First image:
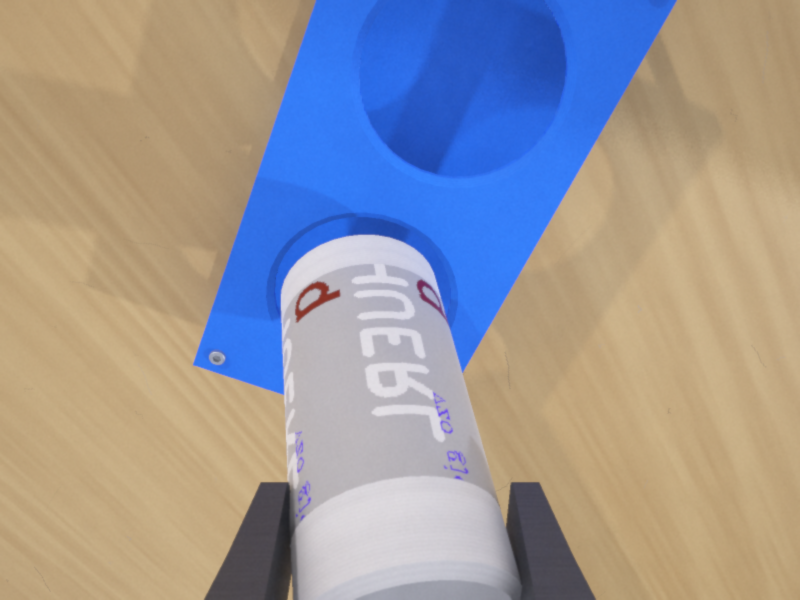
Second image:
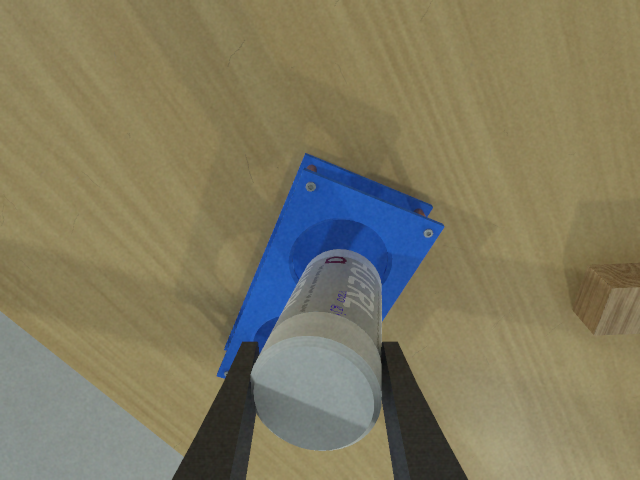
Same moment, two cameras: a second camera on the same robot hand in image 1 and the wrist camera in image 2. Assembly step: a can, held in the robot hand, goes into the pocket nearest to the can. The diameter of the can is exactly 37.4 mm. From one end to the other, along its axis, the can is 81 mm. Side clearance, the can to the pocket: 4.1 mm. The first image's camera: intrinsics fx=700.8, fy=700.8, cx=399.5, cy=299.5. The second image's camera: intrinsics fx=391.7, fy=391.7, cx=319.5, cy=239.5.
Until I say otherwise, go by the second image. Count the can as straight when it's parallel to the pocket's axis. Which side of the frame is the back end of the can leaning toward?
Left

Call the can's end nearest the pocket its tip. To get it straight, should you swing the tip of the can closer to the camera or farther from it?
closer

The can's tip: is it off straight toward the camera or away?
Away, by 14°.

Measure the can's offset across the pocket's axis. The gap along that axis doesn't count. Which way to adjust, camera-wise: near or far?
Near.

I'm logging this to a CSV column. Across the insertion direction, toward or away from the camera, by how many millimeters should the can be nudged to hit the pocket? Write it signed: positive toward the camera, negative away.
7.3

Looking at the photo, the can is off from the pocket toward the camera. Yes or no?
No
